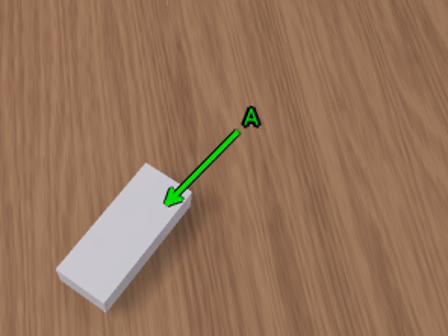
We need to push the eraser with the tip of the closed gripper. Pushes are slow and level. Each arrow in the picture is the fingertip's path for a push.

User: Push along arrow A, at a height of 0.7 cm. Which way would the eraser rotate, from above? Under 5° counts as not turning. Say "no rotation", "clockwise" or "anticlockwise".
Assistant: no rotation
